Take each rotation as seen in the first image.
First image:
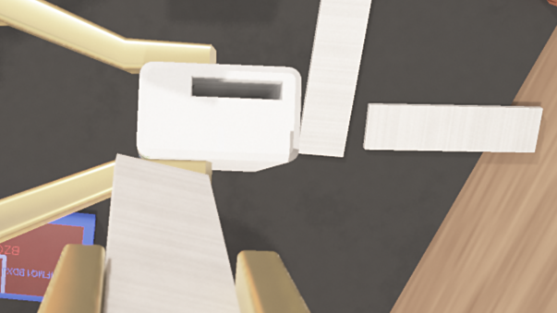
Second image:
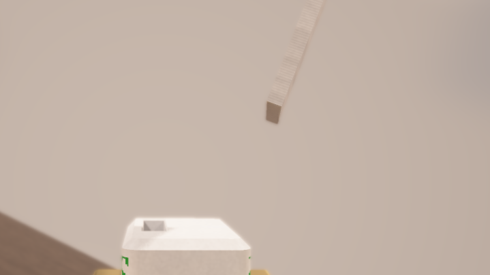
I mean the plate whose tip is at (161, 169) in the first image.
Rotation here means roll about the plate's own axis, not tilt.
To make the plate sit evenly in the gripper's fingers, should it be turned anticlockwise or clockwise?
anticlockwise

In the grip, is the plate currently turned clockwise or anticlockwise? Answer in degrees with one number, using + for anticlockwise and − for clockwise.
-11
